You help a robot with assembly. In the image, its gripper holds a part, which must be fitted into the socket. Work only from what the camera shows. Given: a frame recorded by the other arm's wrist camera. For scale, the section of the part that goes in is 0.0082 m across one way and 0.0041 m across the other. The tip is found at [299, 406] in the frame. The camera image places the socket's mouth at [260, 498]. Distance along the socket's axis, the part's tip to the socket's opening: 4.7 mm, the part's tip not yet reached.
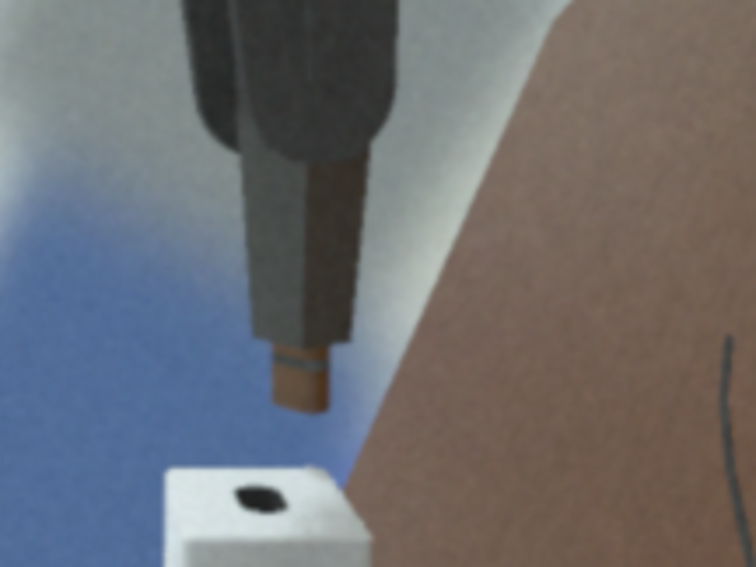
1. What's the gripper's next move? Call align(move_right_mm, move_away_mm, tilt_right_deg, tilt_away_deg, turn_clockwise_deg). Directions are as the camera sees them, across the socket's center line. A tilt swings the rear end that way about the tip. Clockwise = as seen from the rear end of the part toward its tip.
align(-3.8, -20.1, 1, 0, 29)
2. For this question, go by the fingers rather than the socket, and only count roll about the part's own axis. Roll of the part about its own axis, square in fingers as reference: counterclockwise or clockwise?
counterclockwise
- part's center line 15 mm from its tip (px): [301, 276]
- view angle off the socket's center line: 72°
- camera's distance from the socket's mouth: 11.6 cm
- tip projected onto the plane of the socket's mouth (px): [298, 445]
